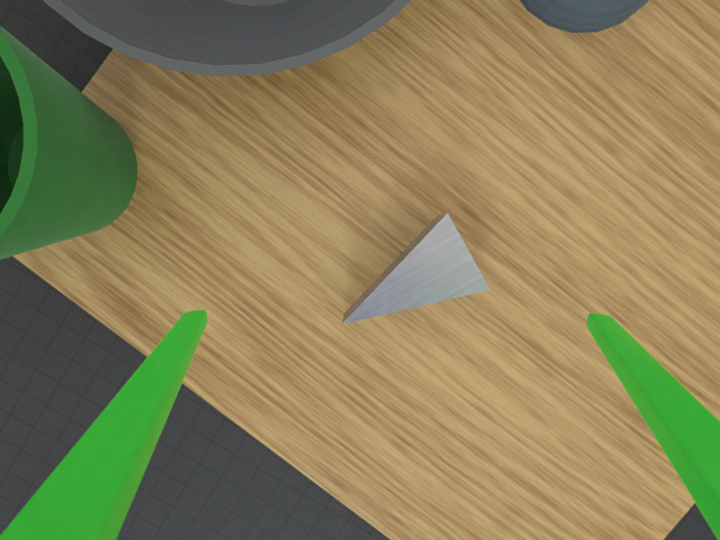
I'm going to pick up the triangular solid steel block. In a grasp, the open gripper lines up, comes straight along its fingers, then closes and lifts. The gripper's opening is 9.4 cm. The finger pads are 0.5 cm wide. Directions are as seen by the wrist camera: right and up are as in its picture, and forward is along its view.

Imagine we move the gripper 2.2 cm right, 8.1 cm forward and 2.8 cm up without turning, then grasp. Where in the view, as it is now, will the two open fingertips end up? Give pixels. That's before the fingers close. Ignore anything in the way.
(320, 227) and (556, 229)

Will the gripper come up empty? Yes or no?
Yes
